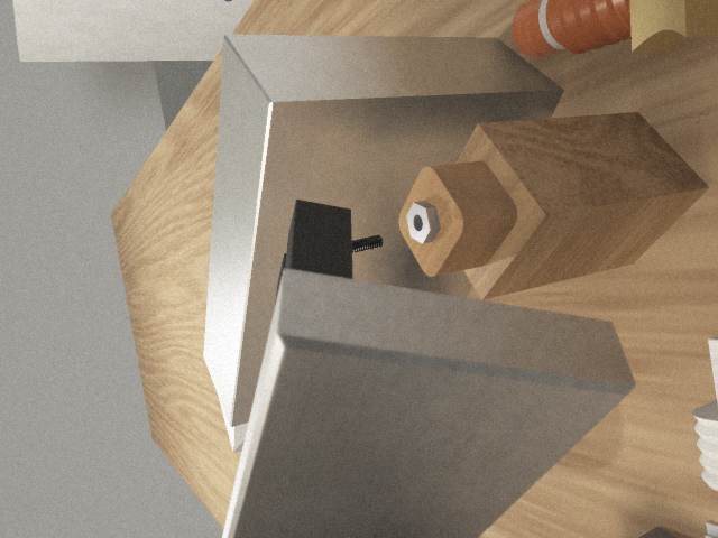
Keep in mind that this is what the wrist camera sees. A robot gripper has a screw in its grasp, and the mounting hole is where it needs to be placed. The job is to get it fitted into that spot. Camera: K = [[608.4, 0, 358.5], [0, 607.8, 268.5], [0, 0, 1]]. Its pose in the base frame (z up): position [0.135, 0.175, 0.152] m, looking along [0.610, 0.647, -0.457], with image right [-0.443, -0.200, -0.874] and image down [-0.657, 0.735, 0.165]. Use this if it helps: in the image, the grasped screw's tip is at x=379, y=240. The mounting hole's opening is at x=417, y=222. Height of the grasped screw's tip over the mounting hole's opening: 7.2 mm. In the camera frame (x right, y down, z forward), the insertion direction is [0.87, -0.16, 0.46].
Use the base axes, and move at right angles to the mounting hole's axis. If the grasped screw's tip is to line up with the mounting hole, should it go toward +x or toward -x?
-x
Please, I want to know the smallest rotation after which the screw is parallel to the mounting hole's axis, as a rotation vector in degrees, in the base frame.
[2, 2, 0]
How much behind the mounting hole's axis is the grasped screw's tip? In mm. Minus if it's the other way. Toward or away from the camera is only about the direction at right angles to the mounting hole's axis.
6
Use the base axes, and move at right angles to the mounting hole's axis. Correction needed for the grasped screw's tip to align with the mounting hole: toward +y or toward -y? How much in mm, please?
-y, 6 mm
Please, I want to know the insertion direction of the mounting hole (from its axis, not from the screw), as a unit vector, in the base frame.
[0.00, 0.00, -1.00]
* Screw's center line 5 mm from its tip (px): x=361, y=245
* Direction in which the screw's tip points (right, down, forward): [0.87, -0.21, 0.45]
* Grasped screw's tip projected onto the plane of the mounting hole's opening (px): x=405, y=236
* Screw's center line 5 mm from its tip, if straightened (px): x=361, y=244
